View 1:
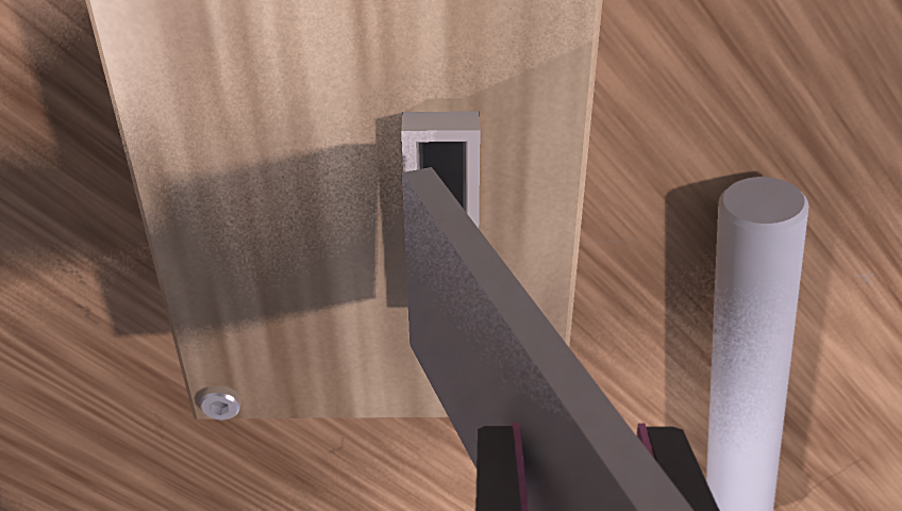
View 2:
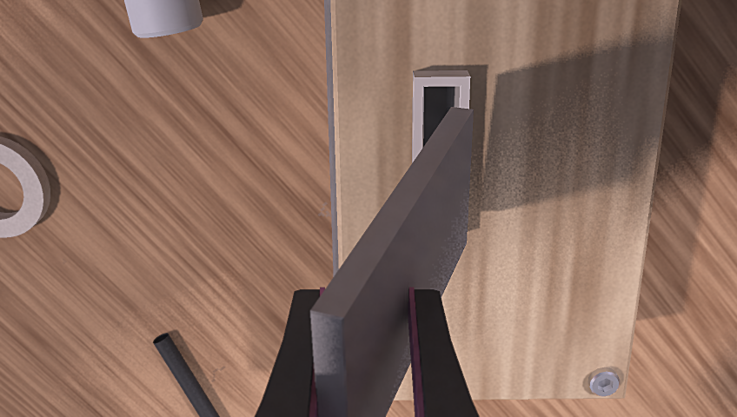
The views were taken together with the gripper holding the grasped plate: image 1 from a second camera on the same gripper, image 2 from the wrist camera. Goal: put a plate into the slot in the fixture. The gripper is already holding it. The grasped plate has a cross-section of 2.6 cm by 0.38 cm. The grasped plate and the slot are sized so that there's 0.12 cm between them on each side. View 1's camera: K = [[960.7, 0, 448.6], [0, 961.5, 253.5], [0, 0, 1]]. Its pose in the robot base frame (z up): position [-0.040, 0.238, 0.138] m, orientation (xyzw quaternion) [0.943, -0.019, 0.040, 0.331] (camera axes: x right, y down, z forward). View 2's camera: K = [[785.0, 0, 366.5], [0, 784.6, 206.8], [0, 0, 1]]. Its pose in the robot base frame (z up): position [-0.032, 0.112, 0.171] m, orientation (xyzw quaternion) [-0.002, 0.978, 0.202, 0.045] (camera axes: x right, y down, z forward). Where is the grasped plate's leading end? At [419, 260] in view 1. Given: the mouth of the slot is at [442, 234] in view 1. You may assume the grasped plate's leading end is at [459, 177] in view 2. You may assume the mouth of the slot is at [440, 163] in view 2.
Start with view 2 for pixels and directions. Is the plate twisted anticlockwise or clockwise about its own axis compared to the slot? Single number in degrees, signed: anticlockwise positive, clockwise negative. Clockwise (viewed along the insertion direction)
-1
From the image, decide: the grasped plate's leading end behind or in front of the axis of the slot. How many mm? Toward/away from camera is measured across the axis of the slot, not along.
behind, 1 mm
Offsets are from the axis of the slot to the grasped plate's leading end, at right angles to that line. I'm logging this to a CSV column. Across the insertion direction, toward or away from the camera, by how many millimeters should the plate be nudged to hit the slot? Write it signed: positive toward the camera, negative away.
1
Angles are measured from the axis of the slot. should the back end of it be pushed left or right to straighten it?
right
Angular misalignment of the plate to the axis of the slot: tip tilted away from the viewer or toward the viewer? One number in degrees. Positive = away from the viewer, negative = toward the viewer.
-1
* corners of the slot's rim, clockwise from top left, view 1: [415, 142], [465, 142], [465, 313], [422, 313]
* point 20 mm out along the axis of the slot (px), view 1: [441, 338]
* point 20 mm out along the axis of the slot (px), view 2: [450, 207]
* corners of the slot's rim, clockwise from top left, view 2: [424, 87], [460, 86], [454, 234], [421, 235]
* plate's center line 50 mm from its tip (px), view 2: [359, 357]
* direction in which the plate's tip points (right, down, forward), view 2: [0.34, -0.47, 0.81]
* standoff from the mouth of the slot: 6 mm
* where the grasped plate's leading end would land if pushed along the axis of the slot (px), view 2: [456, 165]
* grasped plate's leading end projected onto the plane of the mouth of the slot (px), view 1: [420, 231]
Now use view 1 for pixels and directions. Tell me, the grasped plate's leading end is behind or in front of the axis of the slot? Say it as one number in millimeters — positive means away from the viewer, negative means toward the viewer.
0
